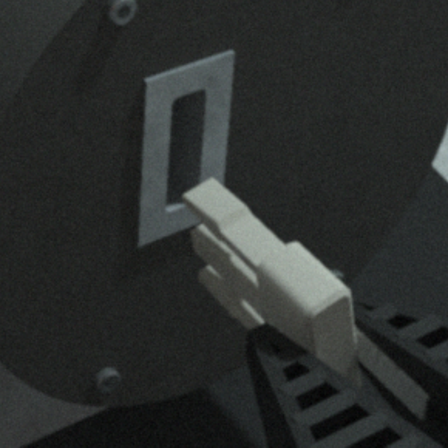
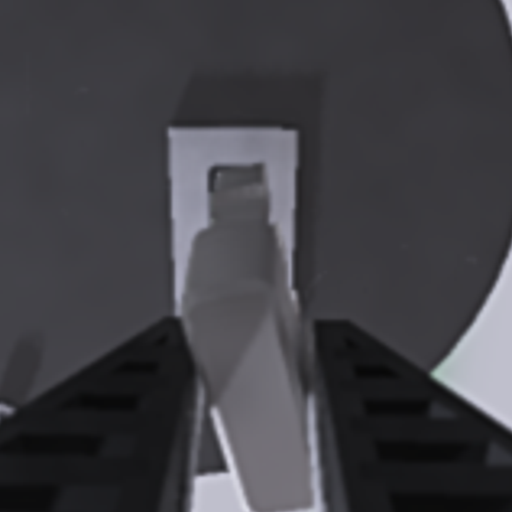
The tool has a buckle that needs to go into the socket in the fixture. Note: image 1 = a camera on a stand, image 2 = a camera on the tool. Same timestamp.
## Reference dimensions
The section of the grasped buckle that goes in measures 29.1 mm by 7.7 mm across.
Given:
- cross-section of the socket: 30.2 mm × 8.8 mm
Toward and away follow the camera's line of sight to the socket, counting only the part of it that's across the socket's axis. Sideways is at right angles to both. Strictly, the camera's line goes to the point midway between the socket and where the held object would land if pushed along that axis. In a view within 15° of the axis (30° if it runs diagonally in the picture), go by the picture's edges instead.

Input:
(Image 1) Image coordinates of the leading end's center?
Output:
[206, 230]
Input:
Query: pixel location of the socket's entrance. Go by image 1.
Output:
[185, 151]
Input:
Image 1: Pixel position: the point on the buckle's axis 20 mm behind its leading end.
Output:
[264, 287]
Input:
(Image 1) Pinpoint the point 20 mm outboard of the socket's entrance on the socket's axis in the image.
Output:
[241, 203]
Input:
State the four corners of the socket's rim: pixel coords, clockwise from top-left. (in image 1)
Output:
[172, 99], [207, 87], [198, 200], [165, 213]
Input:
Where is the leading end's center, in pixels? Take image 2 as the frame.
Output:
[259, 241]
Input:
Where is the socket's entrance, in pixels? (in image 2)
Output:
[233, 242]
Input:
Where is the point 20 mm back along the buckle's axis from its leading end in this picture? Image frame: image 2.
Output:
[259, 306]
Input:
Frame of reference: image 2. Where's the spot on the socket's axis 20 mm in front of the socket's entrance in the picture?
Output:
[228, 299]
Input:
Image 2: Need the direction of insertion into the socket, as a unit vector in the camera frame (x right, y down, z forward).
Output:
[0.02, -0.47, 0.88]
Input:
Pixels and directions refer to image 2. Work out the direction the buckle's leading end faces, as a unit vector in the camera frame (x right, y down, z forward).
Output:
[0.02, -0.47, 0.88]
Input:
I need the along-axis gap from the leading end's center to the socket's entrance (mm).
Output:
15.5
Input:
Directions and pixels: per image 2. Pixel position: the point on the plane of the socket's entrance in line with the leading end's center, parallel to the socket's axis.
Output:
[260, 201]
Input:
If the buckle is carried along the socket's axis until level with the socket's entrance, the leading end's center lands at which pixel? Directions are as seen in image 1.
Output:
[164, 189]
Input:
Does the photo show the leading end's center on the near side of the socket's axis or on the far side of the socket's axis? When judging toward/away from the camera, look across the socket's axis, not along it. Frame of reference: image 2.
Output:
Near side
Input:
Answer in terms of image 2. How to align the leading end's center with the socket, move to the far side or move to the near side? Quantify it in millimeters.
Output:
8.4 mm to the far side
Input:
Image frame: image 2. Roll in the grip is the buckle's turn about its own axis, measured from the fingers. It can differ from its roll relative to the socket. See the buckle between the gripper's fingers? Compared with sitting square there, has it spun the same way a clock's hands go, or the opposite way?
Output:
It has spun the opposite way to a clock's hands, by 13.6°.
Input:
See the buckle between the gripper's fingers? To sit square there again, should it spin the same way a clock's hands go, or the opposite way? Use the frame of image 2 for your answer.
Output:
It should spin the same way as a clock's hands, by 13.6°.
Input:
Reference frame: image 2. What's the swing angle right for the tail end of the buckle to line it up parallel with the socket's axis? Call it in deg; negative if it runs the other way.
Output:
0.0
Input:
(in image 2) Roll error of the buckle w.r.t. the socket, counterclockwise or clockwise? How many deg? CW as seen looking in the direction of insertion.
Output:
13.6° counterclockwise
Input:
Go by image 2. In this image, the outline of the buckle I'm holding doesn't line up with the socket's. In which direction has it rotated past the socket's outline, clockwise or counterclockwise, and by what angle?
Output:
Counterclockwise, 13.6°.
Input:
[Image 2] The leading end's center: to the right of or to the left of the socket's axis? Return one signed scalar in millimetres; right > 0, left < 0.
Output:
4.6
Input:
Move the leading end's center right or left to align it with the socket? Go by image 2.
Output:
Left
